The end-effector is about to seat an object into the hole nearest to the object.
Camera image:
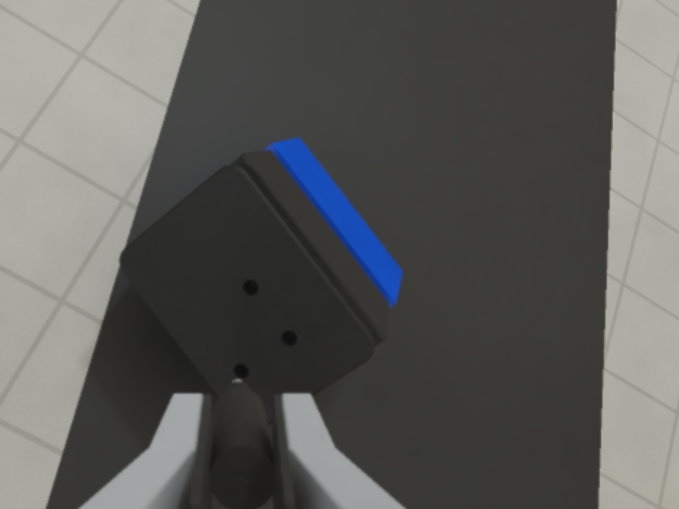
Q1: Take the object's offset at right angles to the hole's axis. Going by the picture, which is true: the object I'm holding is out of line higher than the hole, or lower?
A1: lower
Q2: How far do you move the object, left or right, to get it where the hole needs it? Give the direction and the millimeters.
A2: 1 mm left
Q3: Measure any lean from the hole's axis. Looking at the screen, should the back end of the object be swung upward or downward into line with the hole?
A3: downward
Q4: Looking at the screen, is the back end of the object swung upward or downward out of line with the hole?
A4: upward
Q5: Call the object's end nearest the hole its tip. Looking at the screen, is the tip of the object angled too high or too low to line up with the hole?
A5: Too low
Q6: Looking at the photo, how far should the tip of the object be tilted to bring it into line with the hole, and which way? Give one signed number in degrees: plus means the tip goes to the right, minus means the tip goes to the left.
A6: 16°
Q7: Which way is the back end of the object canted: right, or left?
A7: It's canted right.
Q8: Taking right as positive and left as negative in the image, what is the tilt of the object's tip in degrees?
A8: -16°
